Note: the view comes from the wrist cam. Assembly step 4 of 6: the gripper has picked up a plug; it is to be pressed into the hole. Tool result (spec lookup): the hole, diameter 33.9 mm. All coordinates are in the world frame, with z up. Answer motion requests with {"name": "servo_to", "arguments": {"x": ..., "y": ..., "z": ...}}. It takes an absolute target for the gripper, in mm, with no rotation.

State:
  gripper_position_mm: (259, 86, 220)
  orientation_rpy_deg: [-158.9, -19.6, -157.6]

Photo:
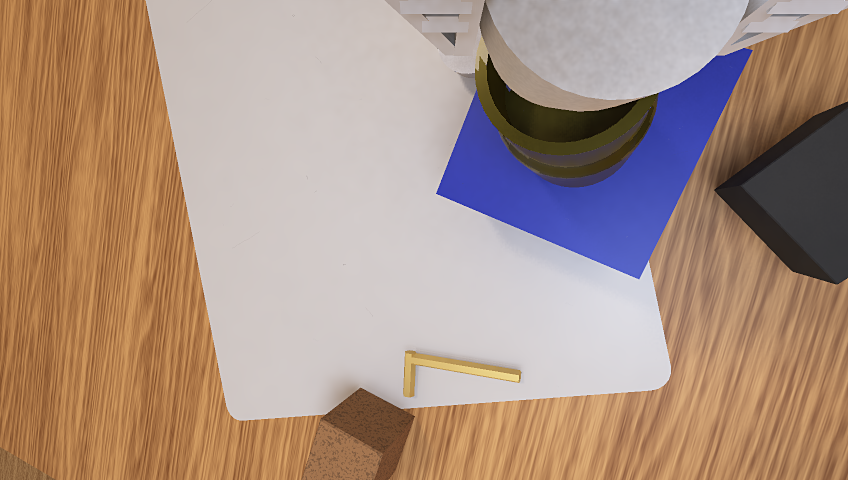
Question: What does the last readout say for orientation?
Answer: [-158.9, -19.6, -157.6]
